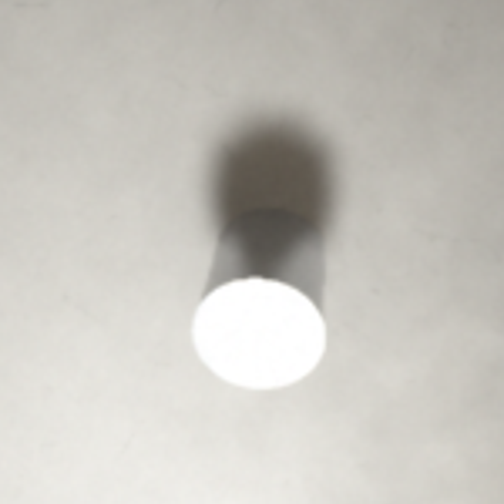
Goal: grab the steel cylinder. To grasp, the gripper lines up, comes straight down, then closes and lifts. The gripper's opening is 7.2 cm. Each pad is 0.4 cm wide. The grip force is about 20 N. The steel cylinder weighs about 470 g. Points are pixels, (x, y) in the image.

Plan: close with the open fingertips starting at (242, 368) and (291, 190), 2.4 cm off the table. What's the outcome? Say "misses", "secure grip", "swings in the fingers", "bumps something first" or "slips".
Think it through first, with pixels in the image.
Way in: clear.
The fingers overlap it by 2.5 cm from their tips.
Width at the pads: 3.9 cm
Once gripped, the pads press on it head-on.
Weight: about 470 g
Center of mass: (264, 293), 0.1 cm horizontally from the middle of where it's gripped
The pads can hold that.
Answer: secure grip
